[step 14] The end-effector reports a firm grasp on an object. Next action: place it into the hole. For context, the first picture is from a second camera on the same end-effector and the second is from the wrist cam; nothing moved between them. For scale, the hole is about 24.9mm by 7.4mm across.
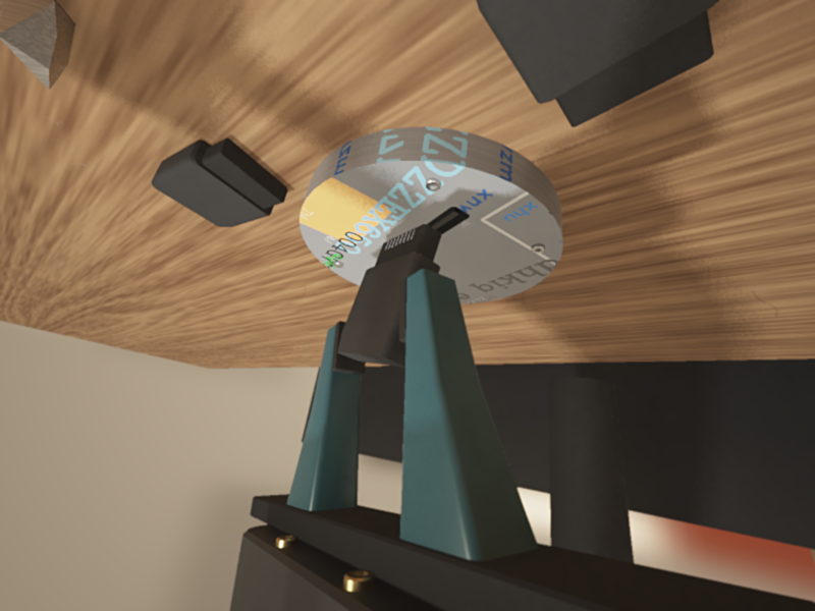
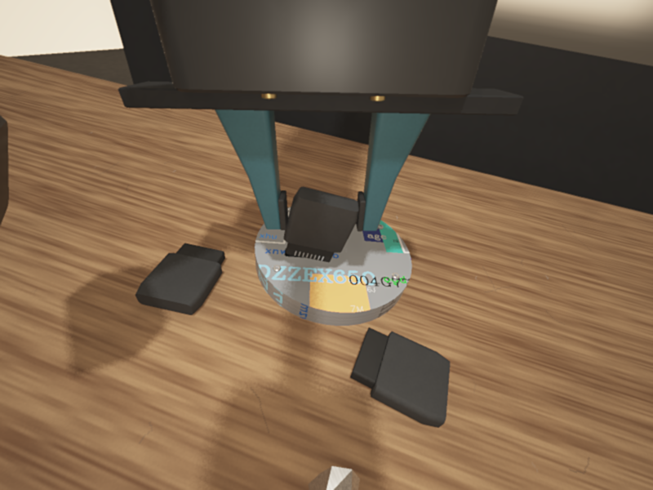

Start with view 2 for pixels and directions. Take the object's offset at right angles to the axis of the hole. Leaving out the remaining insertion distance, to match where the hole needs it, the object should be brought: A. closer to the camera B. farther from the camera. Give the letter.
B

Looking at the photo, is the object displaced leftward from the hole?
No

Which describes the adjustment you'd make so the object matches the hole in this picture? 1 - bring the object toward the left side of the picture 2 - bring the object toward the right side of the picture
1

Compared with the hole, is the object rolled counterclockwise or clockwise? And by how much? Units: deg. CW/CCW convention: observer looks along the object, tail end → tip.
2° clockwise

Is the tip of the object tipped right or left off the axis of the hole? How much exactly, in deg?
9° left

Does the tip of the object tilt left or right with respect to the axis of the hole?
Left

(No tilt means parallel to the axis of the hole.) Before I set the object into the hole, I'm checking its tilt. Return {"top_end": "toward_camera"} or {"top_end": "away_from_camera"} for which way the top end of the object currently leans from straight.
{"top_end": "toward_camera"}

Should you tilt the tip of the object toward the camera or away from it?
toward
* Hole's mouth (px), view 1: [436, 227]
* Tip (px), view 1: [410, 239]
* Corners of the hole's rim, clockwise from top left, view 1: [406, 238], [453, 205], [471, 216], [423, 246]
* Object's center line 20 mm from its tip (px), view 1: [389, 297]
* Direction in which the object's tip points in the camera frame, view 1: [0.30, -0.90, 0.31]
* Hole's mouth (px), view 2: [306, 253]
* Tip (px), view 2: [308, 253]
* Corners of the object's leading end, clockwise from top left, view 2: [287, 244], [330, 253], [330, 263], [285, 254]
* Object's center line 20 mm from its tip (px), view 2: [318, 228]
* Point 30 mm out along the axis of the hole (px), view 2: [311, 211]
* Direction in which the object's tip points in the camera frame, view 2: [-0.28, 0.66, 0.70]
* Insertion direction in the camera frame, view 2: [-0.14, 0.75, 0.64]
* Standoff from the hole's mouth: 8.5 mm
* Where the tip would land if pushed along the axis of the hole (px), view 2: [307, 264]
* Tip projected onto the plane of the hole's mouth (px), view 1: [413, 216]
